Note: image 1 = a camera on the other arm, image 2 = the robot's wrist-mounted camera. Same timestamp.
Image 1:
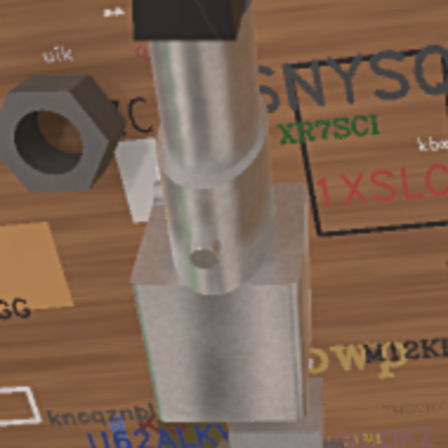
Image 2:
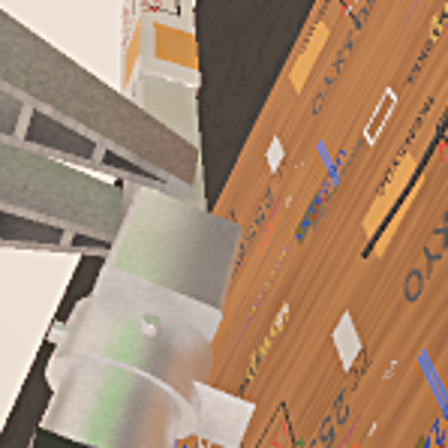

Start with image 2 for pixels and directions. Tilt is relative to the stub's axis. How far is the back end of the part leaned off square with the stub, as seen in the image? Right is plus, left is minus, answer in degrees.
-12°
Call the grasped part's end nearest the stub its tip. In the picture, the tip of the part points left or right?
right
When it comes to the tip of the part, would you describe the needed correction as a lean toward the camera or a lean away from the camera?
Toward
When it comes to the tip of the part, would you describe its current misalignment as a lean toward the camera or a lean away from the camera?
Away
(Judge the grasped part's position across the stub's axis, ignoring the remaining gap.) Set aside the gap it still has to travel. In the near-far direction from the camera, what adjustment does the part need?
Move it farther from the camera.
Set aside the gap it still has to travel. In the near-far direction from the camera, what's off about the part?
It's too near the camera.
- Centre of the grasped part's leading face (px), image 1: (239, 365)
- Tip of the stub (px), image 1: (278, 403)
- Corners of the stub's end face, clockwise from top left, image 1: (240, 377), (323, 376), (319, 432), (228, 432)
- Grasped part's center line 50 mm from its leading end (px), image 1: (202, 33)
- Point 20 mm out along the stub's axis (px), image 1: (272, 277)
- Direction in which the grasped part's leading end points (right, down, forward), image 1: [-0.02, 0.81, 0.58]
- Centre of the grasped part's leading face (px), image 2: (174, 249)
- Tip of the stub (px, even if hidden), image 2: (164, 249)
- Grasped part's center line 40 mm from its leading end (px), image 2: (118, 405)
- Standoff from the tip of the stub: 6.3 mm
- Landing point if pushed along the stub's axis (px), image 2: (173, 227)
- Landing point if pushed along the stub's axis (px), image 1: (242, 403)
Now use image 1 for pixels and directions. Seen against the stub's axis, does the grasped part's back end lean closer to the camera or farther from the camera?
Closer
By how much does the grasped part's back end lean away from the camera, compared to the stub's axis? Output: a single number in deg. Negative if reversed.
-13
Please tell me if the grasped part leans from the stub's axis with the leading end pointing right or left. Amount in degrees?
Right, 1 deg
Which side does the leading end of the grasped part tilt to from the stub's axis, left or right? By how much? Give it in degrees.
Right, 1 deg
